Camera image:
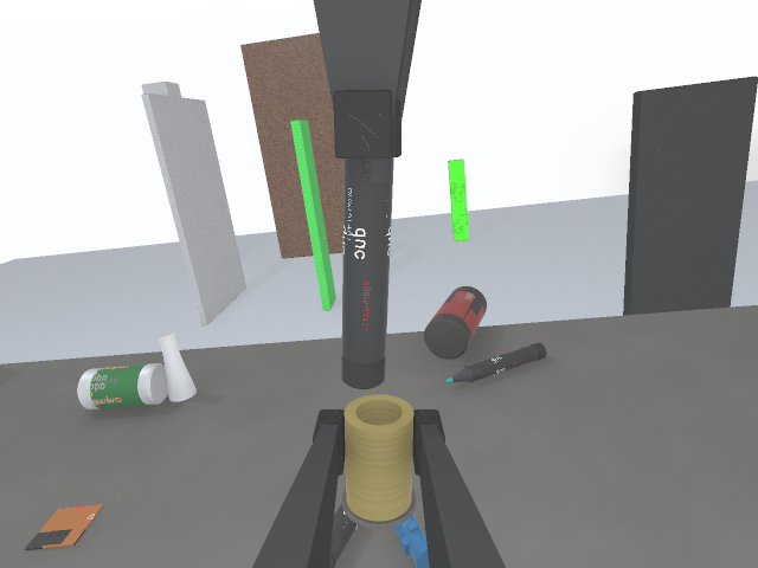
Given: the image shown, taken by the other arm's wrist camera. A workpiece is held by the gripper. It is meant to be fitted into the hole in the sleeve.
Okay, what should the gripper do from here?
Shift the workpiece 5 mm right and 3 mm toward the camera. Then guide it straight in.

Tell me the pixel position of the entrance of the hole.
(378, 411)

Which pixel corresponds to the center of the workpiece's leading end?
(363, 380)

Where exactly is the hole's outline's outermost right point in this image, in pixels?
(402, 411)

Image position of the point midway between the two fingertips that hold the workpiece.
(371, 157)

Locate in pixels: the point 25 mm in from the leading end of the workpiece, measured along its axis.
(365, 305)

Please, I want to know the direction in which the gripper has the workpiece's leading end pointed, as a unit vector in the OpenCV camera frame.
[-0.03, 0.96, 0.28]

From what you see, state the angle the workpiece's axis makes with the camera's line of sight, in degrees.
62 deg

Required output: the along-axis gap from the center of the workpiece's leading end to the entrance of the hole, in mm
10 mm

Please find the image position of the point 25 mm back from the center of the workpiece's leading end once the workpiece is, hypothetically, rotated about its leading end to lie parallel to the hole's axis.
(362, 305)

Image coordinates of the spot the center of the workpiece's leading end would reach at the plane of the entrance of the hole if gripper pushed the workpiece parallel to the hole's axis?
(363, 407)
